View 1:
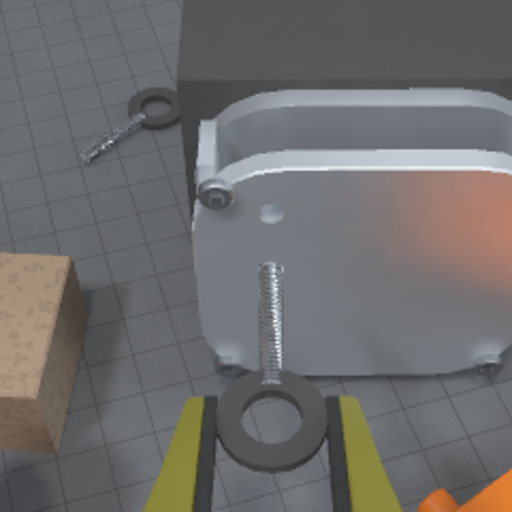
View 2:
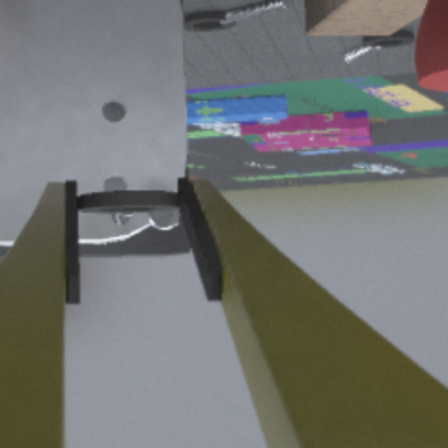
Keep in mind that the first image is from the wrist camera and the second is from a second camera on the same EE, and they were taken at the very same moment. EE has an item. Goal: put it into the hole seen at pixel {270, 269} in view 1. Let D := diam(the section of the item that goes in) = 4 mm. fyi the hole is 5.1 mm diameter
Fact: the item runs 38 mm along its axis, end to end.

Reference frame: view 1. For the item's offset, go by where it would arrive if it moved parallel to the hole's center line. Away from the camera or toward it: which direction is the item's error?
Toward the camera.
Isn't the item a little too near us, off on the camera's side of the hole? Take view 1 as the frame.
Yes
